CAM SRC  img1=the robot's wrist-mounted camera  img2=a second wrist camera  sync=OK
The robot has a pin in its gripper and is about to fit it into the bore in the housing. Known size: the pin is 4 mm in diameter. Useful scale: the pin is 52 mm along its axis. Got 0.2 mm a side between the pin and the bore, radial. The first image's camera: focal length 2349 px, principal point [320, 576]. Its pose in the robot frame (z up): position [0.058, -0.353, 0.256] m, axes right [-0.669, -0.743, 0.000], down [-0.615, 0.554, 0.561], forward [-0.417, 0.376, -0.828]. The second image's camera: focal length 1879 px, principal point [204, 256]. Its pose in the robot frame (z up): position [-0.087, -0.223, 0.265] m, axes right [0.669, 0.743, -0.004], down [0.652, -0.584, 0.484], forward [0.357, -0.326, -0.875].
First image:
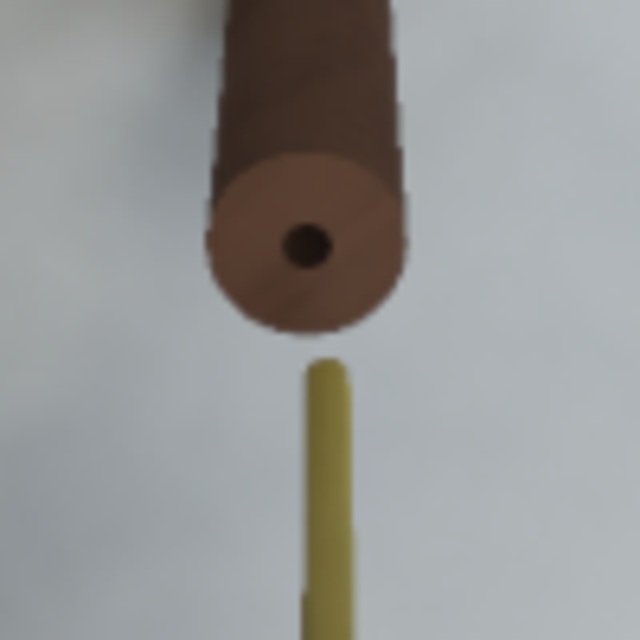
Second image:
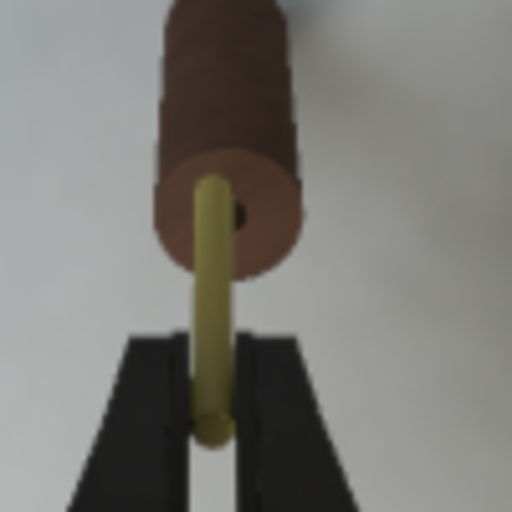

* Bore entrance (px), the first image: [306, 246]
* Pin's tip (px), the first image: [327, 375]
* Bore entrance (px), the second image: [228, 216]
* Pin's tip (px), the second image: [213, 190]
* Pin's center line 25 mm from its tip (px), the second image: [213, 292]
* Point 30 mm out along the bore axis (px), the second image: [230, 351]
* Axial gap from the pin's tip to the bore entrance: 9 mm
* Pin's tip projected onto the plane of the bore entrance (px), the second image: [213, 155]
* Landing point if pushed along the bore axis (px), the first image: [326, 326]
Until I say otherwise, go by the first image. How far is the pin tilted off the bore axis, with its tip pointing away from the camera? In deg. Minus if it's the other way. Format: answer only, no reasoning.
-3.1
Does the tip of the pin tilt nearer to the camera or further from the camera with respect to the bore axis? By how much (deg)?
3.1° nearer
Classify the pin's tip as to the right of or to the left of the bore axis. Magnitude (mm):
2 mm right
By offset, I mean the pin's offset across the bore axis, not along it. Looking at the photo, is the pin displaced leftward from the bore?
No
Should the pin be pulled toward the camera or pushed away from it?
pulled
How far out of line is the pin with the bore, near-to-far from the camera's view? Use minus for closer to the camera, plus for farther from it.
+8 mm
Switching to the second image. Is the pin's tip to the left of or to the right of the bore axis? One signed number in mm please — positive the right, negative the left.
-2
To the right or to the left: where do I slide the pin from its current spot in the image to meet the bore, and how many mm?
To the right, 2 mm
